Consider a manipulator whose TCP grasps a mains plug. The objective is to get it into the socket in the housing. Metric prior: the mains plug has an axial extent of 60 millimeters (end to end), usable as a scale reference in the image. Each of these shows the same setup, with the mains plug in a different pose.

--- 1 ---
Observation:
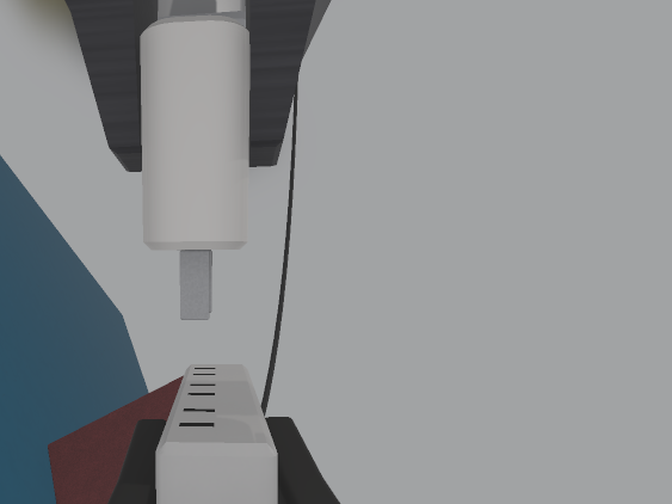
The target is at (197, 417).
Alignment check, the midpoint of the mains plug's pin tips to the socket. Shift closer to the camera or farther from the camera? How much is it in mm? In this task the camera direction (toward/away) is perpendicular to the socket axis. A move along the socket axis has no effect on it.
Closer, 2 mm
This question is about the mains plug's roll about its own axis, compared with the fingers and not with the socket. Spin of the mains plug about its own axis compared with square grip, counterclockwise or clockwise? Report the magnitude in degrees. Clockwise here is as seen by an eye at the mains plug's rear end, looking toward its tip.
0 degrees
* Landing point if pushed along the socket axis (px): (197, 414)

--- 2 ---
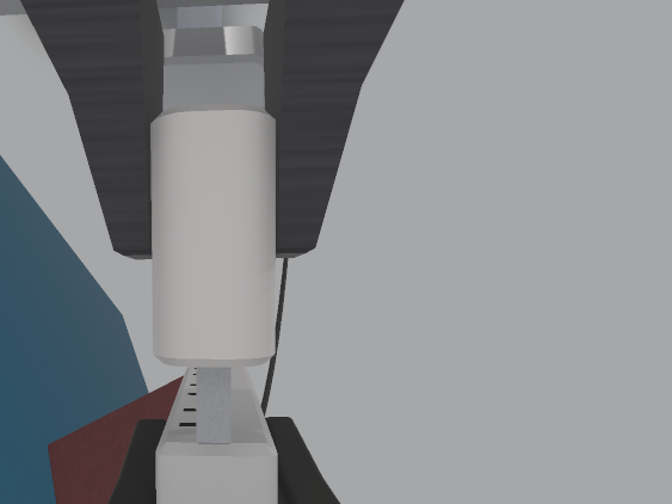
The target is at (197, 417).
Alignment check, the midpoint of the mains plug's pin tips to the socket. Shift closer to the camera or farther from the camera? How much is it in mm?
Farther, 16 mm
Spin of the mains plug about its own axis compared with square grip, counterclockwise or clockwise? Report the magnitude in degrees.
0 degrees
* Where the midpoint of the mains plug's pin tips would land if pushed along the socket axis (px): (214, 438)

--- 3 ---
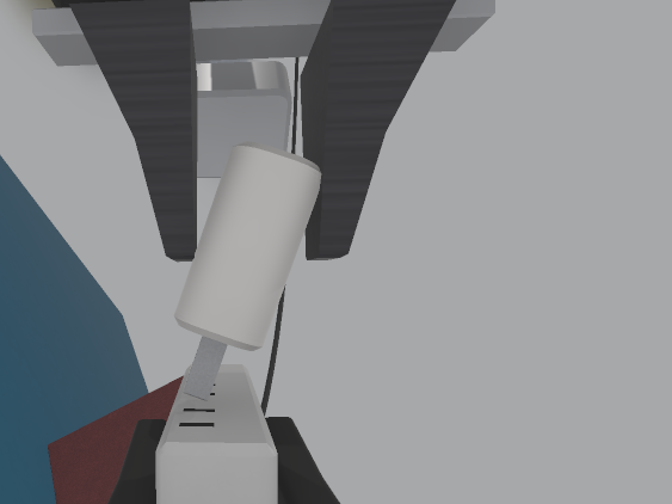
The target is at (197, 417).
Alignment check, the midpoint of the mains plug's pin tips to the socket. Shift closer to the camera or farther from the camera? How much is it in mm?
Closer, 12 mm
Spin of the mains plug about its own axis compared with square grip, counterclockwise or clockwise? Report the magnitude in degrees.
0 degrees
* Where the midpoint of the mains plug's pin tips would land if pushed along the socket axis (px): (196, 404)

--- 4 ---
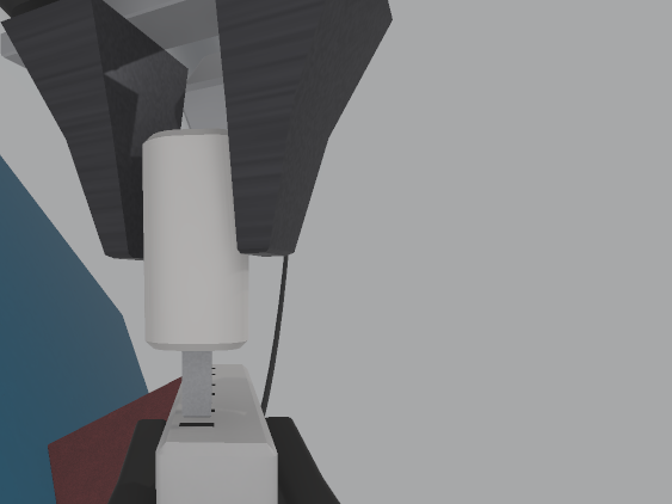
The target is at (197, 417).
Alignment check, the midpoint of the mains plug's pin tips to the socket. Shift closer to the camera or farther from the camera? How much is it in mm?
0 mm
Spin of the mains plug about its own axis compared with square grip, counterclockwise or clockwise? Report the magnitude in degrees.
Counterclockwise, 25 degrees
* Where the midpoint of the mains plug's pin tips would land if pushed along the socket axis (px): (198, 417)

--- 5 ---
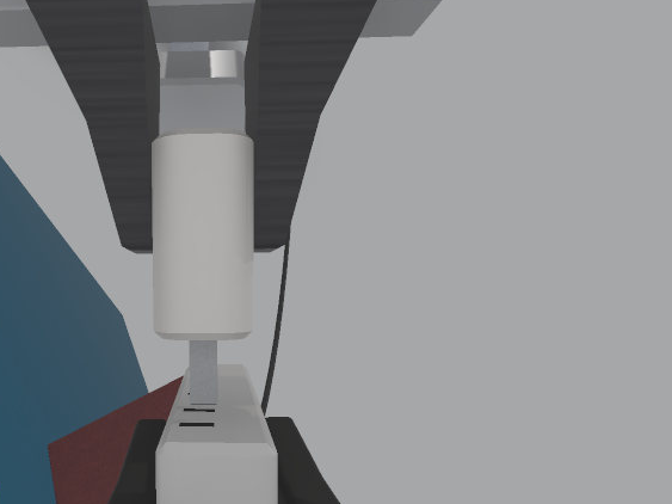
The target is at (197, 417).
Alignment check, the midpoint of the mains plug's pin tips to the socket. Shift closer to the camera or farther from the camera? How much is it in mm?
Closer, 5 mm
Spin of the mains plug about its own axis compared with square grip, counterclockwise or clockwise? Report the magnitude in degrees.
0 degrees
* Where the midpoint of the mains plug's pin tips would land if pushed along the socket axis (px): (203, 411)

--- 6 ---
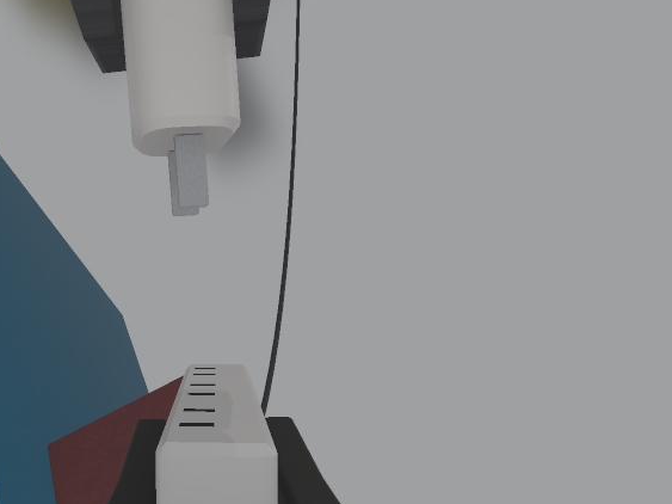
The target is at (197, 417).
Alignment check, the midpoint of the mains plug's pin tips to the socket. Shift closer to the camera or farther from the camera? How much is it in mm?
0 mm
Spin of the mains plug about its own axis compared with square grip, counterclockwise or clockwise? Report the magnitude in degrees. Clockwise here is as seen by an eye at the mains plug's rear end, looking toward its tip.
Counterclockwise, 12 degrees
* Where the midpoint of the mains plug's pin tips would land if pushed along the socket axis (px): (191, 416)

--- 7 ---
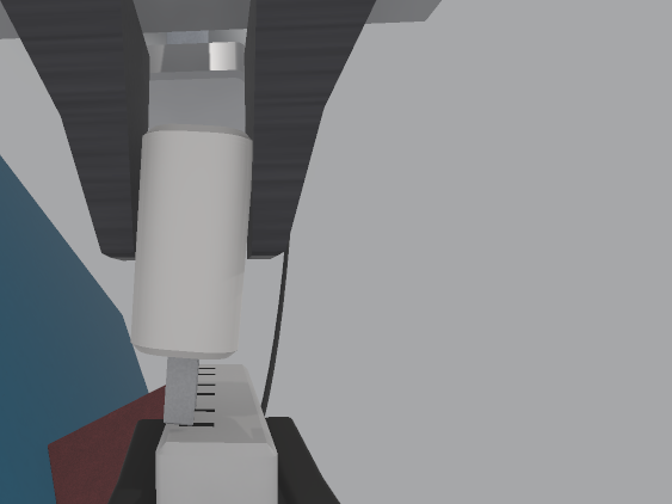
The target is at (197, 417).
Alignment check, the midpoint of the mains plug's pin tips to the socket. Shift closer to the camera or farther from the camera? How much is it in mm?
Farther, 3 mm
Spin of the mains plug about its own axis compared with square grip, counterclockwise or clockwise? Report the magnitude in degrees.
0 degrees
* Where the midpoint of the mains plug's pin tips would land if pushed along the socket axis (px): (180, 421)

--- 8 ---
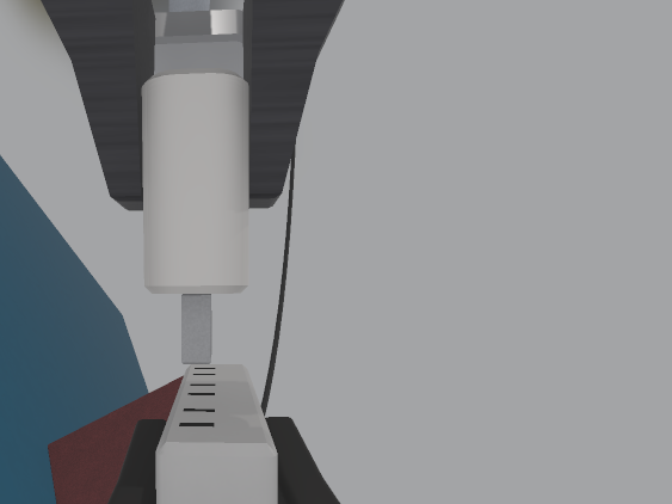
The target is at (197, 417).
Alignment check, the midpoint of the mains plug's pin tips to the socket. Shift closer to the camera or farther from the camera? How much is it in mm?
0 mm
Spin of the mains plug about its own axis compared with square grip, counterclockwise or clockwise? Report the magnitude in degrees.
0 degrees
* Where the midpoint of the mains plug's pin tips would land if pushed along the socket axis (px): (197, 417)
